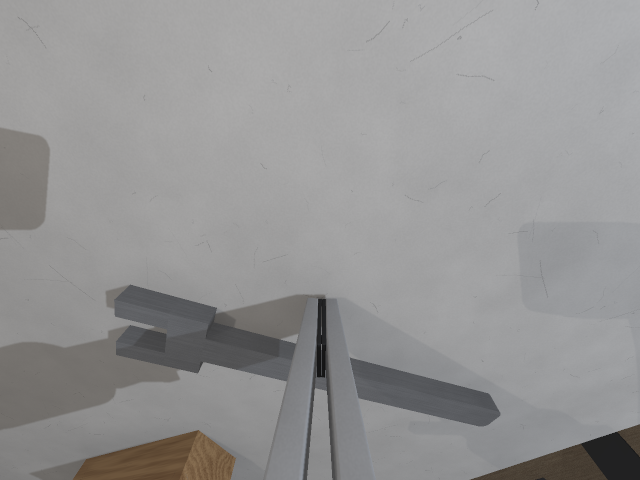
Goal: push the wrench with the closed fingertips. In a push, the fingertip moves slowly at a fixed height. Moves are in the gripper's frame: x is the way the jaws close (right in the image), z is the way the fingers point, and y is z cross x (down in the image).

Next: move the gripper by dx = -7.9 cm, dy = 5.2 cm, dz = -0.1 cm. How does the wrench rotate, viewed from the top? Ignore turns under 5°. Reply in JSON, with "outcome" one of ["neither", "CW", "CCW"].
{"outcome": "CCW"}

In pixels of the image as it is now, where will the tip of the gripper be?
(194, 374)

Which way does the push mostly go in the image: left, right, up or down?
left

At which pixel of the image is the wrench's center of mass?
(309, 367)
